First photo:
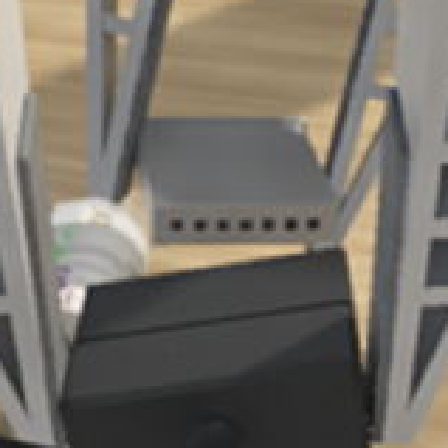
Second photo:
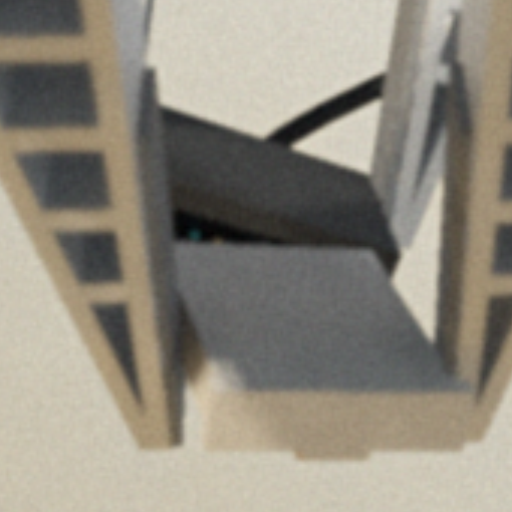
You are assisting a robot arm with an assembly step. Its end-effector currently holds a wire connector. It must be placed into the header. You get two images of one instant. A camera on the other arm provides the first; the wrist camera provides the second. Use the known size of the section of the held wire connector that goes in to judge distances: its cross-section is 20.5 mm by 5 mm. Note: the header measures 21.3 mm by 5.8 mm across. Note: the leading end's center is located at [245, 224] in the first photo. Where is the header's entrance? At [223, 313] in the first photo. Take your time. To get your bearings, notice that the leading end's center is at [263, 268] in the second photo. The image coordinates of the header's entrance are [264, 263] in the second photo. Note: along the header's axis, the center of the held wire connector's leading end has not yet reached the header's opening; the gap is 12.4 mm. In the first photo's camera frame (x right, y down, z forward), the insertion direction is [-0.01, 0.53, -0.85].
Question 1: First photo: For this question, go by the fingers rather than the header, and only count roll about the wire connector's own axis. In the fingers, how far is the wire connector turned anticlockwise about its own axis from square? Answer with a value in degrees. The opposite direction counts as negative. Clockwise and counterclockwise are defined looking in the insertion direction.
-10.3
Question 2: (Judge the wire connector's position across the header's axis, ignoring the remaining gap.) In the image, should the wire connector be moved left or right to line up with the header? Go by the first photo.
Left
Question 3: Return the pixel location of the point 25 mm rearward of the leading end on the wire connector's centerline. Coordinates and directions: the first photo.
[220, 146]
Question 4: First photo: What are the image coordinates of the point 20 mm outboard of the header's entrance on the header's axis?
[228, 232]
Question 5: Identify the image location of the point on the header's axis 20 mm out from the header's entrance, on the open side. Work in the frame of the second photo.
[284, 348]
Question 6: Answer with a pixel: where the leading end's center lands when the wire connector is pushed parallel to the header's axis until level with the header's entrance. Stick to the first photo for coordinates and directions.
[243, 275]
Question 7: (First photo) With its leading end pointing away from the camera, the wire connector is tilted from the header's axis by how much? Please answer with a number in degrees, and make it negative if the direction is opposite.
-1.9
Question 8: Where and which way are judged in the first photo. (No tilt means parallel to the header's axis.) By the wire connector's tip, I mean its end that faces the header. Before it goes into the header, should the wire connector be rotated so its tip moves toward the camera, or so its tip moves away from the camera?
It should be rotated so its tip moves away from the camera.
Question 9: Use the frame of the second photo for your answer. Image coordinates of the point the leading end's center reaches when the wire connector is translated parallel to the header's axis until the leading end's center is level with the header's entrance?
[252, 220]
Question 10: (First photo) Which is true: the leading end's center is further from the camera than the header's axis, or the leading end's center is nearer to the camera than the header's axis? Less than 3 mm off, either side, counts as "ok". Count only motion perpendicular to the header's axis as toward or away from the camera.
Nearer
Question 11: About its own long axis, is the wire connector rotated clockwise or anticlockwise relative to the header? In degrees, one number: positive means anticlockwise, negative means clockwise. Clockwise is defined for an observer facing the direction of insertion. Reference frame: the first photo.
12.5
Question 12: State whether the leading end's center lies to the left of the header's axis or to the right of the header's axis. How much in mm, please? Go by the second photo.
Left, 0.2 mm
